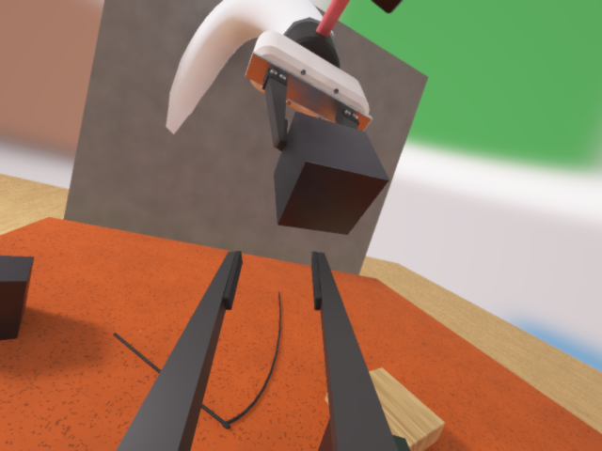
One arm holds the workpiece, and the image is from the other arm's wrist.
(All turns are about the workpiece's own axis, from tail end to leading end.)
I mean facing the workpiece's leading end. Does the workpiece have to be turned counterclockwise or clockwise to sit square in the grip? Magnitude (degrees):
clockwise, 8°
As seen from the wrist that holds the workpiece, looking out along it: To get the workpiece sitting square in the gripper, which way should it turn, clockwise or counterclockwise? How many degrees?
counterclockwise, 8°
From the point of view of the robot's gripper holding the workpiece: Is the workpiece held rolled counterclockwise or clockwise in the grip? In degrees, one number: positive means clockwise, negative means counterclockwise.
+8
